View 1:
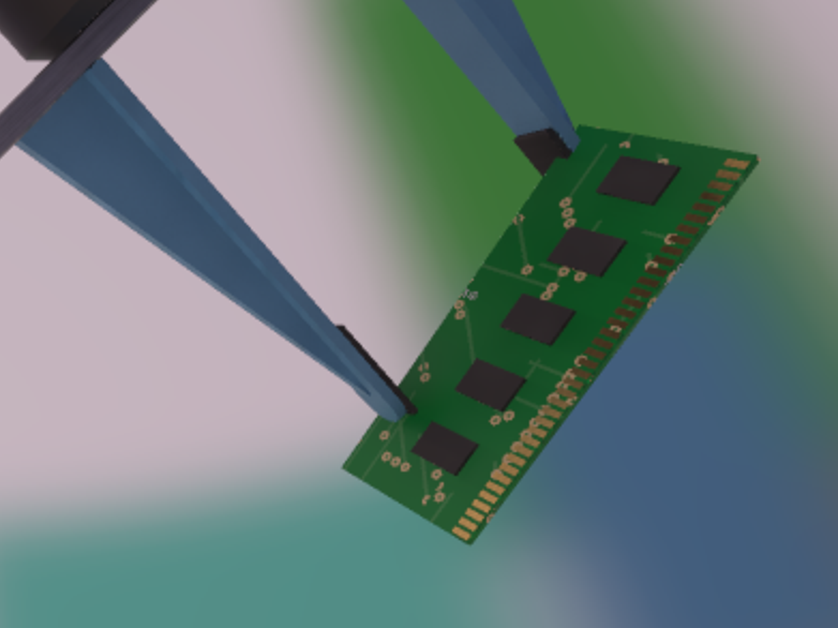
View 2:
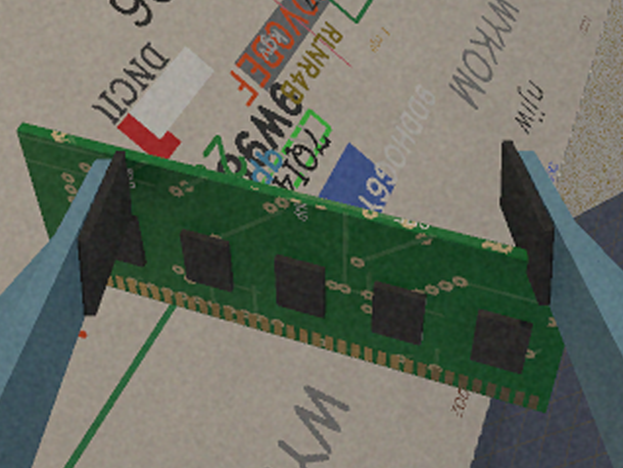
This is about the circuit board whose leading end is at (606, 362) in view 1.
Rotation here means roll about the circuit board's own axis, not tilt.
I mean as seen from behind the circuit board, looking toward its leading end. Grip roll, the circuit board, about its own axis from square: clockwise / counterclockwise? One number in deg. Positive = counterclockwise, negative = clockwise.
-19.0
